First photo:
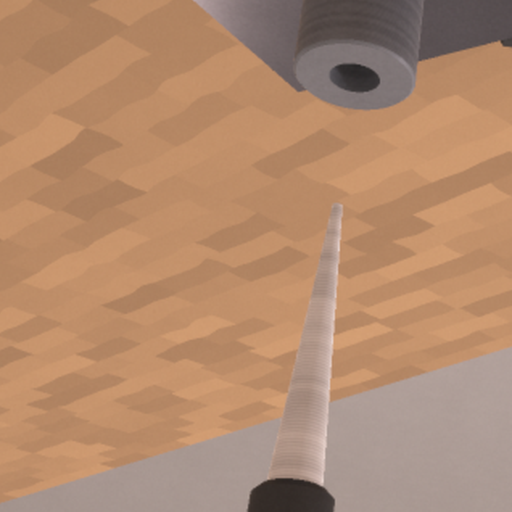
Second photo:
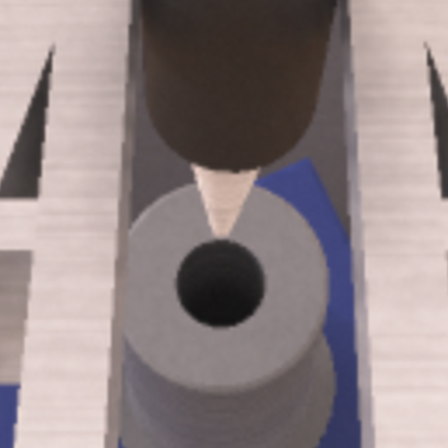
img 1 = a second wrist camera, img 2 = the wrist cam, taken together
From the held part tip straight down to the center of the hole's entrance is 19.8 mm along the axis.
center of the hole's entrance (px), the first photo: (354, 78)
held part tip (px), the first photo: (337, 205)
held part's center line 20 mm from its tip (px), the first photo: (315, 348)
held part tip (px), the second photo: (221, 227)
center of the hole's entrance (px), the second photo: (220, 283)
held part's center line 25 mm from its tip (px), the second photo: (227, 144)
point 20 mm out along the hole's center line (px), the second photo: (221, 217)
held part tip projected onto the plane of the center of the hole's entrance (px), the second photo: (221, 292)
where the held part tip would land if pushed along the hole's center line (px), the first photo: (353, 75)
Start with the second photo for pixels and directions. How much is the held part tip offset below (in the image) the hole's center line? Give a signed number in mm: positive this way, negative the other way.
+0.7
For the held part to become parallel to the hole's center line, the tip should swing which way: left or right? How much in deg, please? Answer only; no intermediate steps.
right, 0.7°
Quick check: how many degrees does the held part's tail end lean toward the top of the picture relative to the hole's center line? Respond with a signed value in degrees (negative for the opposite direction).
-2.8
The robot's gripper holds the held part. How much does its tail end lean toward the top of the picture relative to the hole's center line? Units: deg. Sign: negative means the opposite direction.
-2.8
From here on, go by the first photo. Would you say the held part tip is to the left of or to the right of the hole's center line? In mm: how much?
left, 0.2 mm
